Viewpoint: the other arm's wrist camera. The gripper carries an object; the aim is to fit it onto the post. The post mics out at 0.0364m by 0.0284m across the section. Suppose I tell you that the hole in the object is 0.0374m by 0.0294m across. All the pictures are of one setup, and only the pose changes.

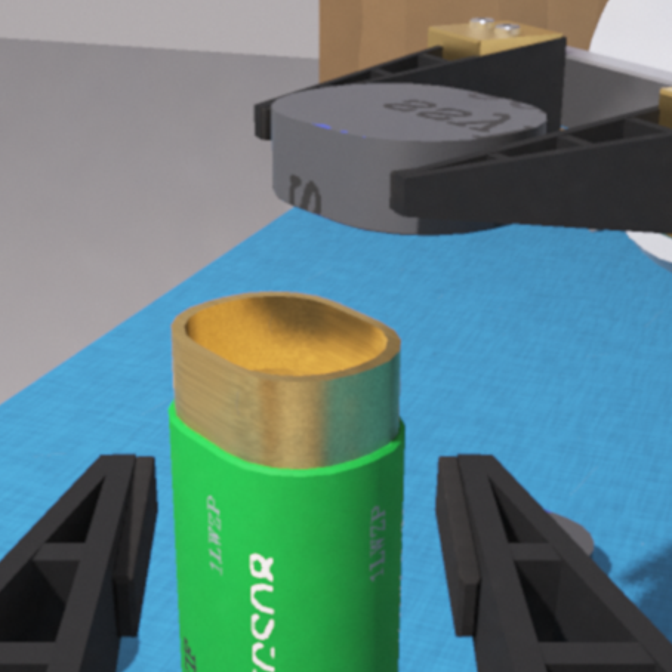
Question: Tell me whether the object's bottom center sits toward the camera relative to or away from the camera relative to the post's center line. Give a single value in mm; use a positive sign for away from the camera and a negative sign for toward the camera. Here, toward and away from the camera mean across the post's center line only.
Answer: 5.2
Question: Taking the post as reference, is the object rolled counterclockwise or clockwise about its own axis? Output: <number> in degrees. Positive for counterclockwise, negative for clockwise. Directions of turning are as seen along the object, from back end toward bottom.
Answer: -1.5
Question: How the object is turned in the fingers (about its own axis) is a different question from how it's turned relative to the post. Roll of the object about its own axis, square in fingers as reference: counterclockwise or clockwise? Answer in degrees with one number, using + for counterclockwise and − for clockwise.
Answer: 11.5
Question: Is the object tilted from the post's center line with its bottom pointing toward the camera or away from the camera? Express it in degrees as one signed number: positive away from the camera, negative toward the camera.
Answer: -0.4
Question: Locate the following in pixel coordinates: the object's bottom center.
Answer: (403, 195)
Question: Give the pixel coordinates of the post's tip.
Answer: (284, 332)
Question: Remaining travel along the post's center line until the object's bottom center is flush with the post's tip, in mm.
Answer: 19.6 mm

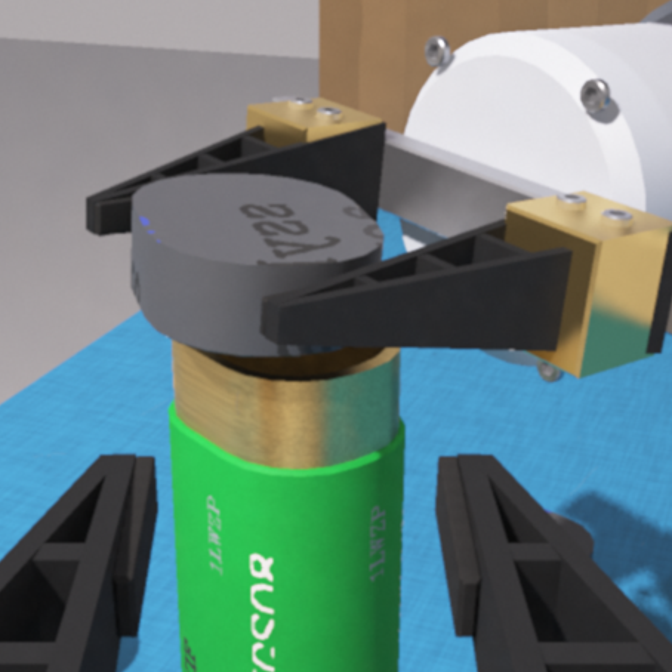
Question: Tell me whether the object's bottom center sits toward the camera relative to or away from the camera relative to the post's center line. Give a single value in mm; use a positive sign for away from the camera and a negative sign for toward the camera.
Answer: -3.6
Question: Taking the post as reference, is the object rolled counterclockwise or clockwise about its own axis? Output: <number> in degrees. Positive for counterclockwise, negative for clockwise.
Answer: -20.9
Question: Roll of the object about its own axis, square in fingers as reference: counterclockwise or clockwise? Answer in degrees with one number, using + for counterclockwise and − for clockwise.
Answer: -20.9
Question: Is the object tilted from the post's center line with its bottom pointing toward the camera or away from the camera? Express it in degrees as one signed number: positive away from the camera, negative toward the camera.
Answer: 1.1
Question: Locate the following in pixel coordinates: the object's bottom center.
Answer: (250, 299)
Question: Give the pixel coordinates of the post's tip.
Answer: (284, 332)
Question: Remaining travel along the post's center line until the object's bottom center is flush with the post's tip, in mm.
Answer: 6.7 mm

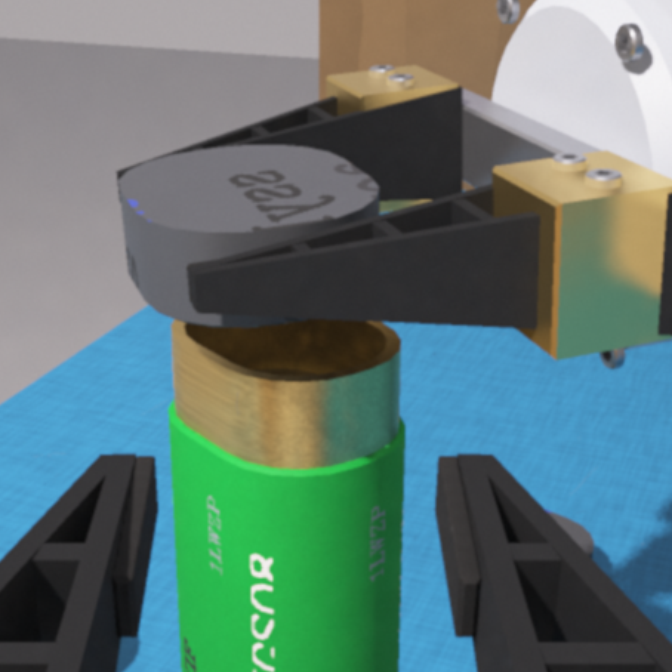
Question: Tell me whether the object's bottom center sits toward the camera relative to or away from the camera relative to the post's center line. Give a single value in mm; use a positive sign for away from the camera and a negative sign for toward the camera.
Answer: -6.2
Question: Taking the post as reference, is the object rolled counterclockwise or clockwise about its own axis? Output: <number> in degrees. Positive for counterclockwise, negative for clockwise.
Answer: -18.9
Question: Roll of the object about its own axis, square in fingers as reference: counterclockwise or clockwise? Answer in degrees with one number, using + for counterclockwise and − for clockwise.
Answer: 0.0
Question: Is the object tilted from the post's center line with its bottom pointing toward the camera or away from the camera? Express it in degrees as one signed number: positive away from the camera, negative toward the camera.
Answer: 1.3
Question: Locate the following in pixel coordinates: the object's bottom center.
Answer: (251, 271)
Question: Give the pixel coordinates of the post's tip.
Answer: (284, 332)
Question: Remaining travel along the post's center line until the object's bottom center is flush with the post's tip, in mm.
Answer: 11.9 mm

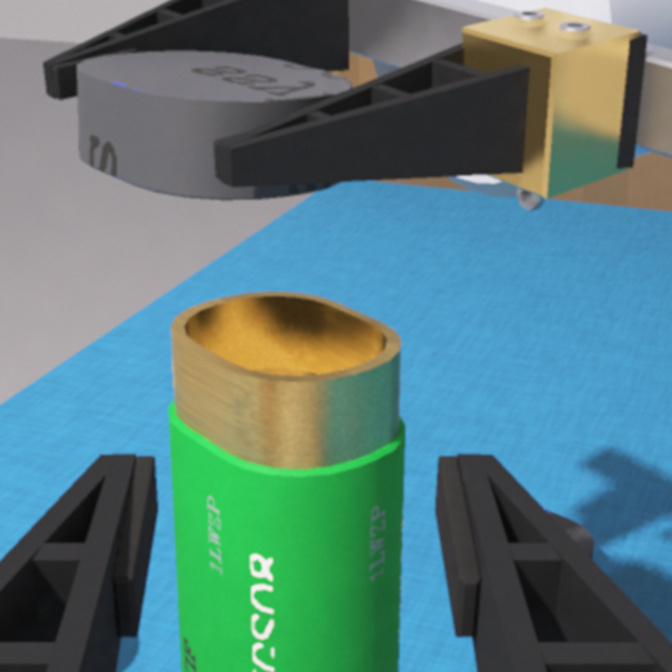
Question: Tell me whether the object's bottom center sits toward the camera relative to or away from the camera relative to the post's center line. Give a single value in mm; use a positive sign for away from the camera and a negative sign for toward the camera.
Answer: 2.7
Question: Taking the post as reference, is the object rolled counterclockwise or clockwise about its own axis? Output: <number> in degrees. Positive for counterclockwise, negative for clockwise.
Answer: 0.4
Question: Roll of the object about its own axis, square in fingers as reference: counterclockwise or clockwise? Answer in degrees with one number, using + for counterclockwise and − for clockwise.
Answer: 0.0
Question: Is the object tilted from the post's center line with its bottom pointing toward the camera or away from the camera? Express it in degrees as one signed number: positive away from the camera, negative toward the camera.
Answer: -0.9
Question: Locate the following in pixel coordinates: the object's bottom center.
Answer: (211, 163)
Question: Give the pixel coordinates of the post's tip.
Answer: (284, 332)
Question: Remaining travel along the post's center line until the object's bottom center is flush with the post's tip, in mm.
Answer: 25.2 mm

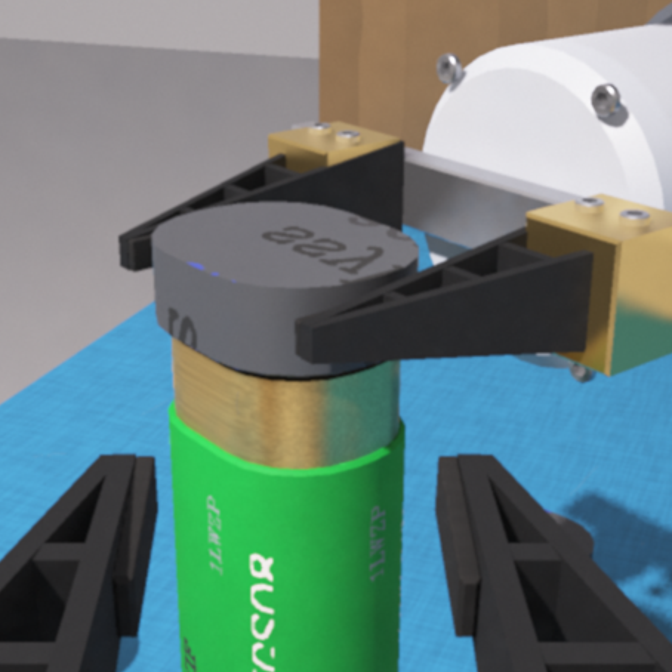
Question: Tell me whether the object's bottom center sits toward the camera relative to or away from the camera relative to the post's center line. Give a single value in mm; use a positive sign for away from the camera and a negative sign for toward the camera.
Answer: 0.0
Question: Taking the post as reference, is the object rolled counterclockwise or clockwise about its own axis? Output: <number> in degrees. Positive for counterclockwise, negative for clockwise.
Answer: 0.0
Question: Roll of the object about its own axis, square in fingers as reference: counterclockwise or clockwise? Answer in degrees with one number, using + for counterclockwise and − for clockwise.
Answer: 0.0
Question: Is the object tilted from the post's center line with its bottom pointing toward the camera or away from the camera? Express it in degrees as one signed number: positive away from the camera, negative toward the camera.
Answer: 0.0
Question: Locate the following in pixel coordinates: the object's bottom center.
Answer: (284, 322)
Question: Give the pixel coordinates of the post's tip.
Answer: (284, 332)
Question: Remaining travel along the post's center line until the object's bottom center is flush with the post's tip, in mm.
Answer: 1.6 mm

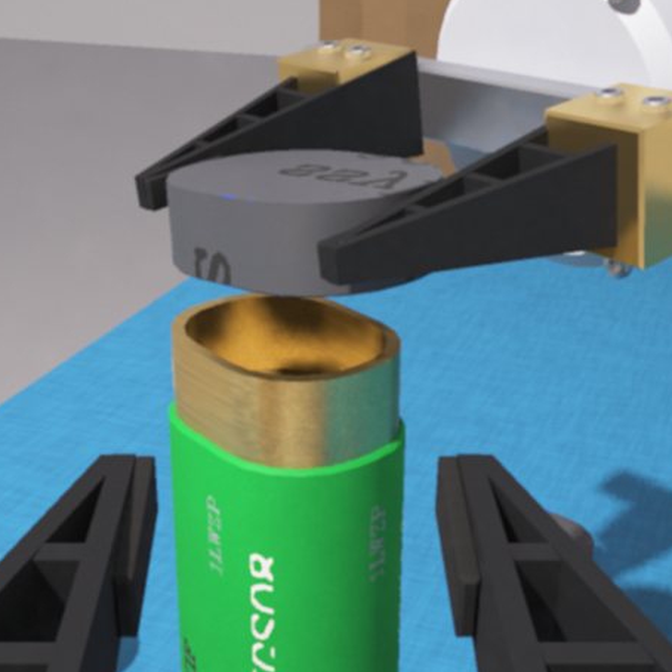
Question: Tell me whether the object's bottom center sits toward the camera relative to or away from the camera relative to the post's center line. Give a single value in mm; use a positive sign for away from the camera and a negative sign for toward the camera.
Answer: 1.0
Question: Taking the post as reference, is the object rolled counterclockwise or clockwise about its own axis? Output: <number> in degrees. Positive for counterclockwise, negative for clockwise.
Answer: 8.0
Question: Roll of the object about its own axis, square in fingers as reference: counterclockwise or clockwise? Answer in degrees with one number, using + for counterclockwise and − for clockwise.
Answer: 8.0
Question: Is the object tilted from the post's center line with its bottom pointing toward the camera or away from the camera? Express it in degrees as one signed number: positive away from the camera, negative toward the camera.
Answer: -3.7
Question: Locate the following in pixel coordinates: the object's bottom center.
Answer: (306, 260)
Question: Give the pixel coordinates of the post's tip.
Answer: (284, 332)
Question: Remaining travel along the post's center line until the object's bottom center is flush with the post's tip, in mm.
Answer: 11.0 mm

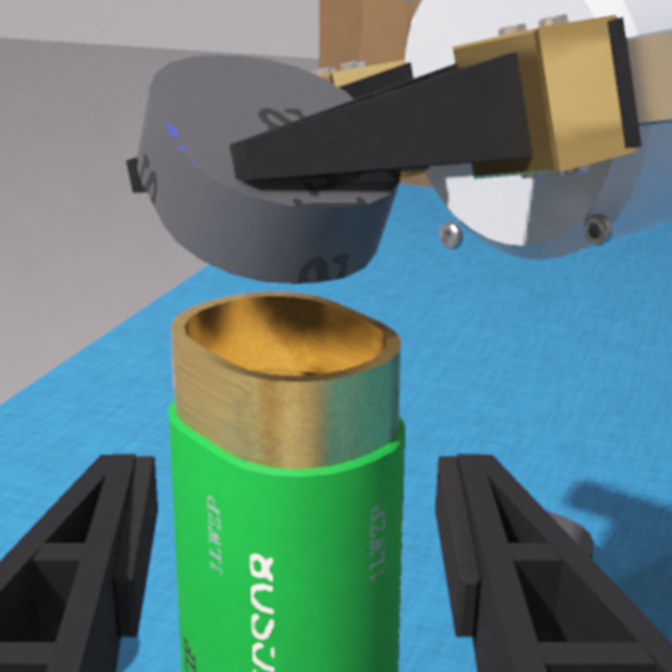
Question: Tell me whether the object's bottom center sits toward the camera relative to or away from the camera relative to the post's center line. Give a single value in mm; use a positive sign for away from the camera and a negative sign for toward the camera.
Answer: 5.6
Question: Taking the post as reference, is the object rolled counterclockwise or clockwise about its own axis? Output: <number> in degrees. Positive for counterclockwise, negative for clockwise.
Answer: -13.7
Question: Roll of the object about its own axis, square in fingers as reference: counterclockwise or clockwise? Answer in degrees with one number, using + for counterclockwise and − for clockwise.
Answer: -12.6
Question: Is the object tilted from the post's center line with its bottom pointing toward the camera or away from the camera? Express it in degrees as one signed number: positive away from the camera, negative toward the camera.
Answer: 16.2
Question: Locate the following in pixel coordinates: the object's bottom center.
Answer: (256, 200)
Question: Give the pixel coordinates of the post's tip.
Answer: (284, 332)
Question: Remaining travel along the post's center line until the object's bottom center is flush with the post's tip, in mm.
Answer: 18.8 mm

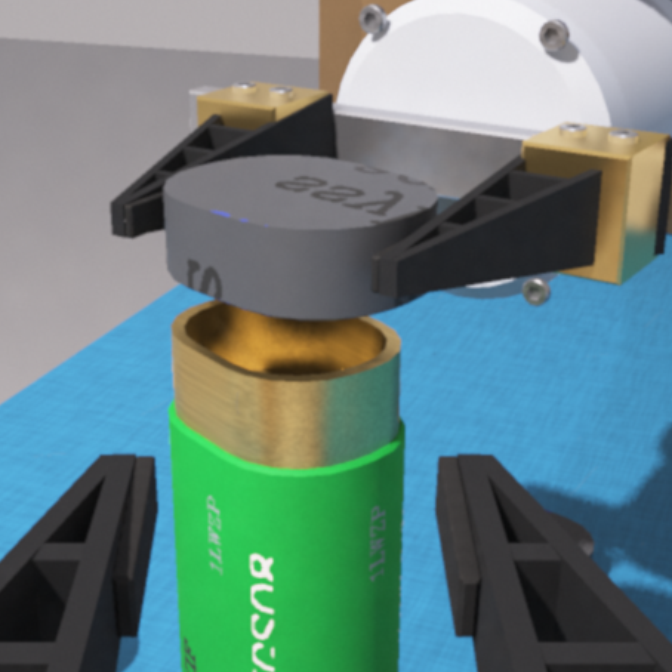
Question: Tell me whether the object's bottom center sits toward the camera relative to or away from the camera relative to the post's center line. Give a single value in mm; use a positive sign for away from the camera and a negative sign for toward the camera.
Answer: 2.2
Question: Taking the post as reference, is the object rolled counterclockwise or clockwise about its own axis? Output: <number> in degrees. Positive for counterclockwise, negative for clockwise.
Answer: 6.6
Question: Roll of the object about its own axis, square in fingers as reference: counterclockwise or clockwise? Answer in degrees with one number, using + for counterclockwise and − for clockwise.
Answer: -11.8
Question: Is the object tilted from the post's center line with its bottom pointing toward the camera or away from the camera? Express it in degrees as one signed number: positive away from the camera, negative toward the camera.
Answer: 0.0
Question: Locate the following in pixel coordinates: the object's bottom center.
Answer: (299, 272)
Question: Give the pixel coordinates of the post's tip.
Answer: (284, 332)
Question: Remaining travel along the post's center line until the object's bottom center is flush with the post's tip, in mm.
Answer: 8.7 mm
